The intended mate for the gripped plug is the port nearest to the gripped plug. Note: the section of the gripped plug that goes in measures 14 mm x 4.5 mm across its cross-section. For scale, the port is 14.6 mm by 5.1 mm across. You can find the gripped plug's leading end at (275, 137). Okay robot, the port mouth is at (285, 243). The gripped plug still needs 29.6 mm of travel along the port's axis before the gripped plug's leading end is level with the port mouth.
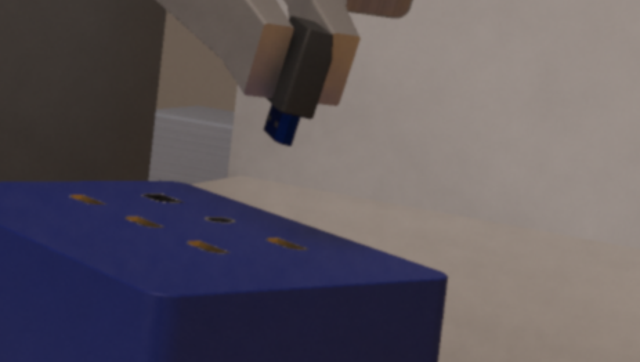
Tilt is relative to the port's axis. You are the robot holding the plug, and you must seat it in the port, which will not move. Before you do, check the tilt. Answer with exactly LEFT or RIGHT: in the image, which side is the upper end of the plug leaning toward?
RIGHT
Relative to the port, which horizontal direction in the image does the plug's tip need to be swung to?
Right
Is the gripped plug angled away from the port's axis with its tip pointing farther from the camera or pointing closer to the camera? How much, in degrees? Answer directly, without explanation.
farther, 5 degrees
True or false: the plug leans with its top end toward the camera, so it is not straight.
True
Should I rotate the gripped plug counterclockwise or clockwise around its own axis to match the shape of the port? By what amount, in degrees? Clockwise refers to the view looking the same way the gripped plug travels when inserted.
counterclockwise, 16 degrees
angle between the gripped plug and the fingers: 77 degrees
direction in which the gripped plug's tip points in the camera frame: [-0.31, 0.94, 0.12]
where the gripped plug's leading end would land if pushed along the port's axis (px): (263, 245)
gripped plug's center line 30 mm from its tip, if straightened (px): (287, 27)
